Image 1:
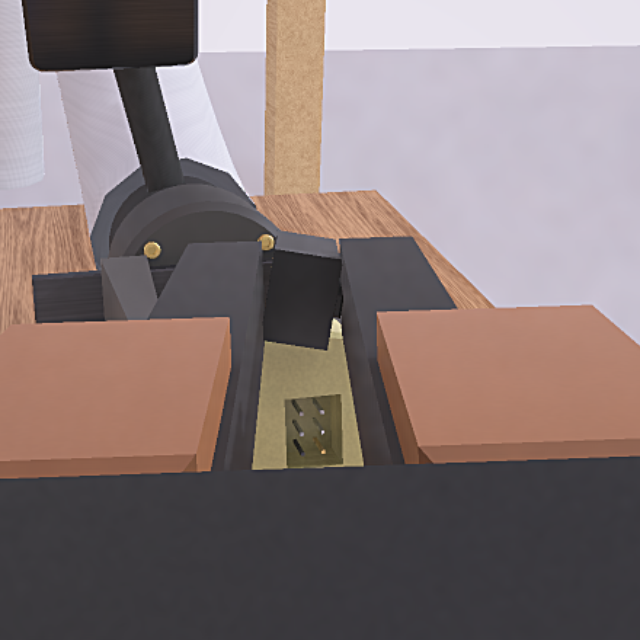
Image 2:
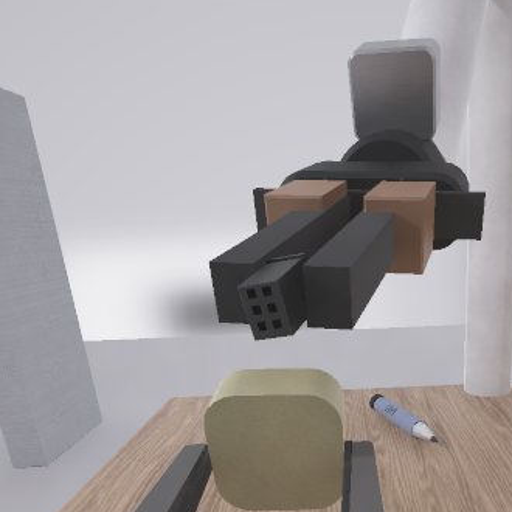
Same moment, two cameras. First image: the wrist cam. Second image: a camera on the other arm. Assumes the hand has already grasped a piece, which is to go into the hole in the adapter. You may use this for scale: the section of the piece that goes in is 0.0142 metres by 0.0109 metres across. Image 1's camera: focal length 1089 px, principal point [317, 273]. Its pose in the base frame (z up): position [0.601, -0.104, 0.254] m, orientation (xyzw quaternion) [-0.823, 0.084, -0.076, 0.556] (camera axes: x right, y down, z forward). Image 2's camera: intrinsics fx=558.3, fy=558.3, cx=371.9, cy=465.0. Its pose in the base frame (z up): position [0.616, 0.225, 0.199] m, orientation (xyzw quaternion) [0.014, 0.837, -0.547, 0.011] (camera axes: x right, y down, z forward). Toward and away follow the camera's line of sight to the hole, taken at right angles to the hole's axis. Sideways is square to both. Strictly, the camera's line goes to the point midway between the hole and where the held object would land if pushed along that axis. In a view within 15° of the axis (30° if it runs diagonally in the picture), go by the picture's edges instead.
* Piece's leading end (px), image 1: [300, 271]
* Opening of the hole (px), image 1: [314, 432]
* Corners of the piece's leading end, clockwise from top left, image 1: [277, 229], [335, 239], [323, 312], [265, 303]
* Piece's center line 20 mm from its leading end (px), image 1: [301, 294]
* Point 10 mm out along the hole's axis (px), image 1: [325, 449]
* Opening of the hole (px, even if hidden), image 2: [268, 433]
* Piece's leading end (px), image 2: [265, 311]
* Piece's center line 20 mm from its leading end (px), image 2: [289, 288]
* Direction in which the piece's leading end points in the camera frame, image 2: [-0.19, 0.55, -0.81]
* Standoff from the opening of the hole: 3.7 mm
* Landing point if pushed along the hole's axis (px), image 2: [263, 316]
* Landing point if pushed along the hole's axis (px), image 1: [296, 267]
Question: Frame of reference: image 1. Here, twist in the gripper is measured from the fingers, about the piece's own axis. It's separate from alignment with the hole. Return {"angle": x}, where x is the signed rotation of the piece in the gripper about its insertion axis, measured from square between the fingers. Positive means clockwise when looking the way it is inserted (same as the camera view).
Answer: {"angle": 11}
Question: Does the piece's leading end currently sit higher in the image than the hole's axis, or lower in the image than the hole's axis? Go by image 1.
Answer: Higher
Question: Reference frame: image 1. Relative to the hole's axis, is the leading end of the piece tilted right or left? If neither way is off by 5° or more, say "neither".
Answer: Right
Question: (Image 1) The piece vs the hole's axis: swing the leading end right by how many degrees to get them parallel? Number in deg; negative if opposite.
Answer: -12
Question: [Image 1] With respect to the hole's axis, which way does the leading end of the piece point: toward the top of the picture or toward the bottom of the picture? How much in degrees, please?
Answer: 0°
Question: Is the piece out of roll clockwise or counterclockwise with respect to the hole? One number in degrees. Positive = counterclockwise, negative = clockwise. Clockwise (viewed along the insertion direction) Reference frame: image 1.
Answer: -11
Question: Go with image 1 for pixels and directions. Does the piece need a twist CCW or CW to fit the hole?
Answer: It needs an 11° twist CCW.
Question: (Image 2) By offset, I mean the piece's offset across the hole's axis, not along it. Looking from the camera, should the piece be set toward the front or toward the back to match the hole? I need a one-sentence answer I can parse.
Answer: It should be set toward the back.
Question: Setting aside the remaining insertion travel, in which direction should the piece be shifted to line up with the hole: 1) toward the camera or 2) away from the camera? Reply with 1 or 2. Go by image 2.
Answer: 2
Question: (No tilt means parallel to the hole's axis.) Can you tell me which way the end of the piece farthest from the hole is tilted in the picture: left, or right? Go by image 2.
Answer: Right
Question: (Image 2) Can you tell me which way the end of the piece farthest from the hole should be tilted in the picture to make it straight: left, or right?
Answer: Left
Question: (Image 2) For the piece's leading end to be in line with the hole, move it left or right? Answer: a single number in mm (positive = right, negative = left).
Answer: 10.6
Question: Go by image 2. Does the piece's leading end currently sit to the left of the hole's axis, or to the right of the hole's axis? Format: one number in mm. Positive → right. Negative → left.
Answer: -10.6
